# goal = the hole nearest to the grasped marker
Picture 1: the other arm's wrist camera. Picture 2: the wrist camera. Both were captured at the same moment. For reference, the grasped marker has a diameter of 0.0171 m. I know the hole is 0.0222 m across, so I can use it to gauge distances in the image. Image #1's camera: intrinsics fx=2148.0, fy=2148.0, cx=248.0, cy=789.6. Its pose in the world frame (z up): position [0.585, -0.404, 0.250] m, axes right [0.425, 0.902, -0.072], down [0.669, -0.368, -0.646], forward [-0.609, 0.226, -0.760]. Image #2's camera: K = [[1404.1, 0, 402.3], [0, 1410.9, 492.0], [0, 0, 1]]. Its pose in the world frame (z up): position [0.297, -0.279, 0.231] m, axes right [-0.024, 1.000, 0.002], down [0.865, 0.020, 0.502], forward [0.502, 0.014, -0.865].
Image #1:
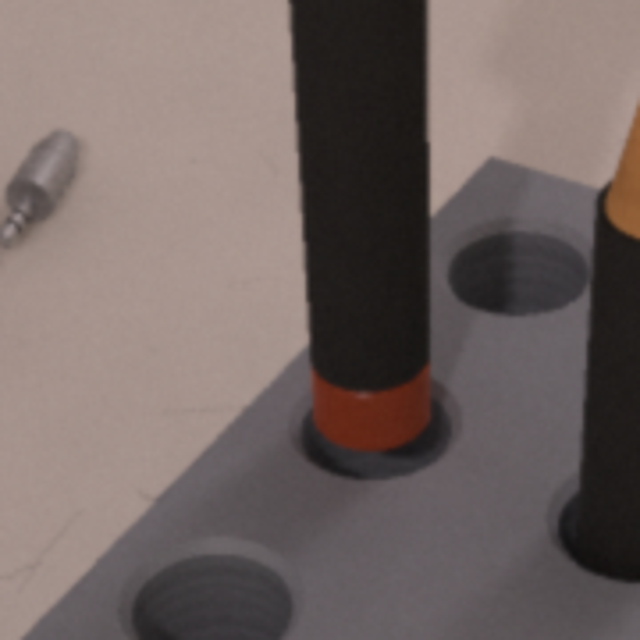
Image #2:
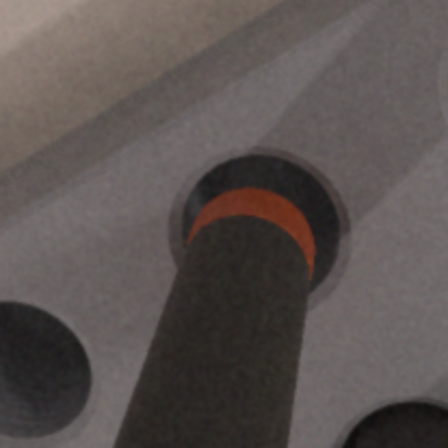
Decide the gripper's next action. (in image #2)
It's lined up and straight, so guide it straight in.
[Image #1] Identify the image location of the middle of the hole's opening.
(375, 421)
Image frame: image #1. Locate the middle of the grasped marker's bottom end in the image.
(372, 417)
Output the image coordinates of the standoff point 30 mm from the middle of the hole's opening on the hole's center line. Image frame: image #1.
(369, 250)
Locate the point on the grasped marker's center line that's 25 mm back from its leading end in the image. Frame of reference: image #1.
(367, 274)
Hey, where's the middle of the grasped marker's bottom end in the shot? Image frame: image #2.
(253, 246)
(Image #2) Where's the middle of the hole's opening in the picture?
(260, 237)
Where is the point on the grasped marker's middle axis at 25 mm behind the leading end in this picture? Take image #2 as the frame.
(235, 318)
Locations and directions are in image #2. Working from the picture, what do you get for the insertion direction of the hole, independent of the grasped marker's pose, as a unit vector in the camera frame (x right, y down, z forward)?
[0.00, -0.50, 0.86]
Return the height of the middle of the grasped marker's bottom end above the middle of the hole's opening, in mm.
1.7
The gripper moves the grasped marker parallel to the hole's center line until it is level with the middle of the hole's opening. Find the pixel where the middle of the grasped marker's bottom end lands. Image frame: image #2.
(254, 241)
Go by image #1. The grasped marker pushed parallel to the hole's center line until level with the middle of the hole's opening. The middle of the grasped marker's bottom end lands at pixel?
(372, 426)
